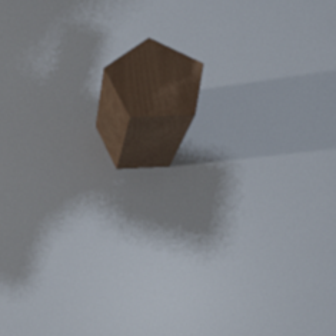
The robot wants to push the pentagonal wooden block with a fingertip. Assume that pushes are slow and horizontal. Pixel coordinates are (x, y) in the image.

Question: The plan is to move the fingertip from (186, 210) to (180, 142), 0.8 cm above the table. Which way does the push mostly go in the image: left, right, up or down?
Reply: up

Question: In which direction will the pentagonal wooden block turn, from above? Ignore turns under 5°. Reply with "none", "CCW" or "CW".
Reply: CCW
